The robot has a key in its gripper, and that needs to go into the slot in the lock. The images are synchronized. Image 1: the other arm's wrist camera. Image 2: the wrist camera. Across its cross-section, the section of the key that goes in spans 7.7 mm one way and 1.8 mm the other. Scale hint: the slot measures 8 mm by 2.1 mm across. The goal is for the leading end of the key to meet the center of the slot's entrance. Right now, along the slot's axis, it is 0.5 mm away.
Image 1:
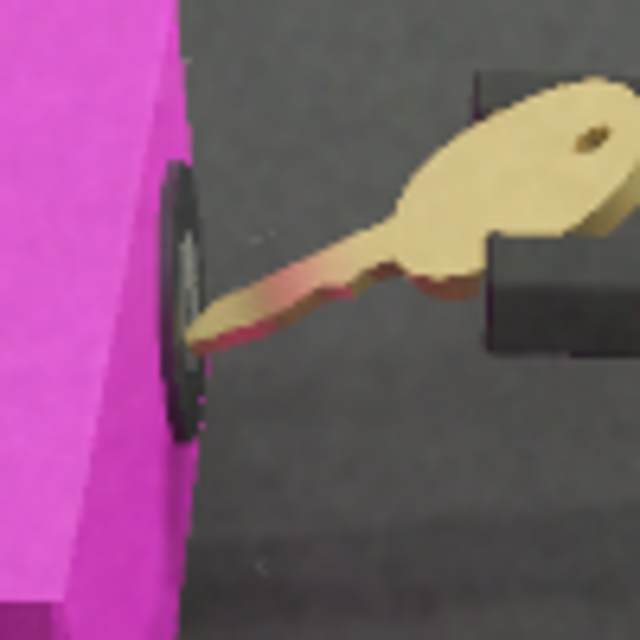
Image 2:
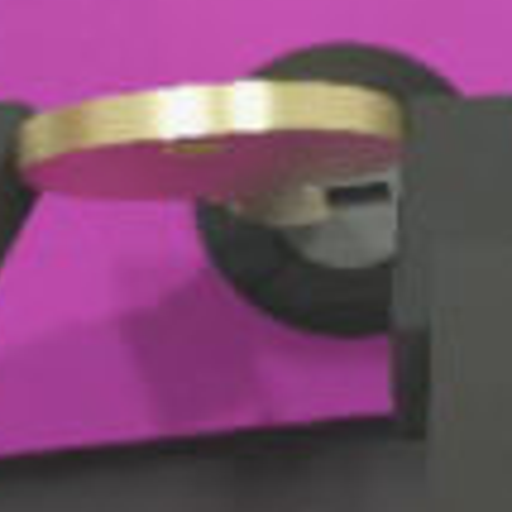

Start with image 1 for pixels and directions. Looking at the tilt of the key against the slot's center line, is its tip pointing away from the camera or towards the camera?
away

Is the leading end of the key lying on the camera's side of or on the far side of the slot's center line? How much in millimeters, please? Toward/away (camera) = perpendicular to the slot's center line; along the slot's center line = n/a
3.9 mm to the camera's side

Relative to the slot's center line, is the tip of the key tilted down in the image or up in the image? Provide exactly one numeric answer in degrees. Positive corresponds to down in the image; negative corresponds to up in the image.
23
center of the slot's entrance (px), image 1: (189, 302)
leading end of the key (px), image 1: (191, 343)
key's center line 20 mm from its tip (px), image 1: (372, 258)
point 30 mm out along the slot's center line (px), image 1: (496, 296)
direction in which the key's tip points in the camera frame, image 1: [-0.88, 0.40, 0.27]
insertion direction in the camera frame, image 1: [-1.00, 0.02, 0.00]
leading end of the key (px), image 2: (287, 215)
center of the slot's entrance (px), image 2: (346, 196)
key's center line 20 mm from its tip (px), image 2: (252, 182)
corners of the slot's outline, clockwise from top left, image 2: (301, 190), (389, 180), (392, 202), (304, 212)
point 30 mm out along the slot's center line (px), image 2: (321, 331)
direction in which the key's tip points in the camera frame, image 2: [0.04, 0.17, 0.99]
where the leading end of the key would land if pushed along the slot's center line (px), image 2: (288, 213)
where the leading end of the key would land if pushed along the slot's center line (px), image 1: (186, 343)

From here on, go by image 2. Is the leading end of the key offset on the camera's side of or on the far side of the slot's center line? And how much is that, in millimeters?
2.9 mm to the far side

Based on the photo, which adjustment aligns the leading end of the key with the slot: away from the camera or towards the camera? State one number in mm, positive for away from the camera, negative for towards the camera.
-2.9

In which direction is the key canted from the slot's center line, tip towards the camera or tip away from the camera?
away

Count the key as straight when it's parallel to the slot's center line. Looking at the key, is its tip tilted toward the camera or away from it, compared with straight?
away
